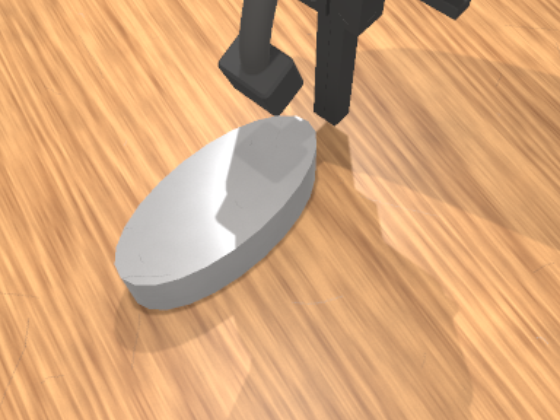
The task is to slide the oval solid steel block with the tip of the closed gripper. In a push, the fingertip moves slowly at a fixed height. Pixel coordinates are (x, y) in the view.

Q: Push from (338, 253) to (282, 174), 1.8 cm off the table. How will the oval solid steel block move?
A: It slides, and turns counterclockwise by about 25° (seen from above).
